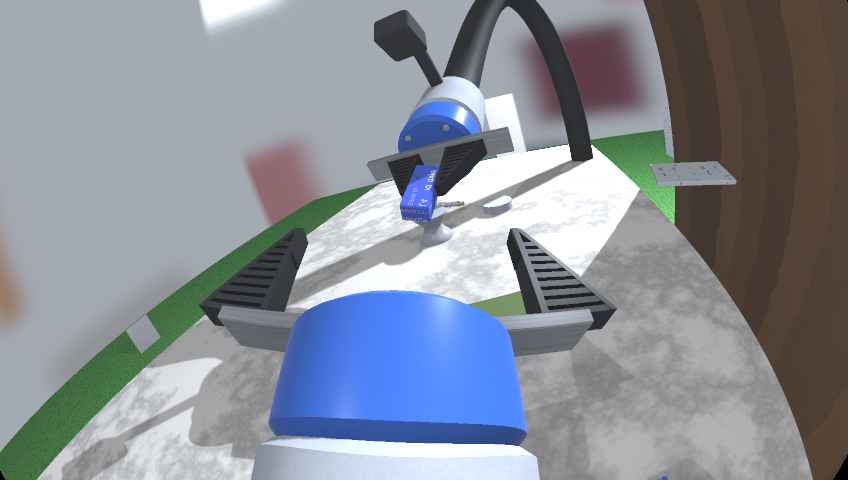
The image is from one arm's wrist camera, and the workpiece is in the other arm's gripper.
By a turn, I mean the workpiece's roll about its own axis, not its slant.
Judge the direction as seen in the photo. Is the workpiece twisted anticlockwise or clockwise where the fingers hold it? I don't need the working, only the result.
Clockwise
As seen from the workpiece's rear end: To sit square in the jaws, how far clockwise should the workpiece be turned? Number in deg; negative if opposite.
18
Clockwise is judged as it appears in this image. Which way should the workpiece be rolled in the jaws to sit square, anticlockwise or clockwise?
Anticlockwise
